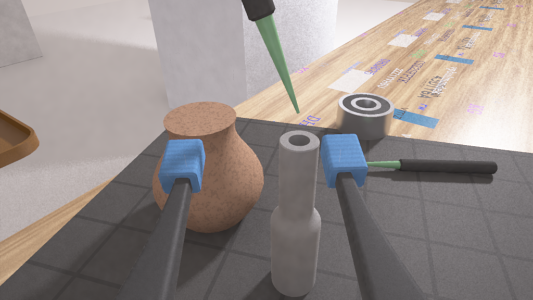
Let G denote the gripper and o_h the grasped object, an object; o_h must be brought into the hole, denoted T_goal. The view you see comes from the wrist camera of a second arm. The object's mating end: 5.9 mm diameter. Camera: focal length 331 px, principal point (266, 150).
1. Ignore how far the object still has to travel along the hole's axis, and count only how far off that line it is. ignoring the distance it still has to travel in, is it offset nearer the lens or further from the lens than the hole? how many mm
nearer the lens, 1.0 mm

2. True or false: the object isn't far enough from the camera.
True

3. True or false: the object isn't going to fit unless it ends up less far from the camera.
False

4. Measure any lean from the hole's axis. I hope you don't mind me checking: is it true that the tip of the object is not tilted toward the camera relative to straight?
No

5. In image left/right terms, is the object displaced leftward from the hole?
Yes

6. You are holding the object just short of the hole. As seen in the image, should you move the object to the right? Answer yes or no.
Yes

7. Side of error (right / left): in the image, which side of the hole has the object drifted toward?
Left

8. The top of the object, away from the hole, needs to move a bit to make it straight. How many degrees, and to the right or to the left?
21° to the right

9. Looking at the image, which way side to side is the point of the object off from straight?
Right
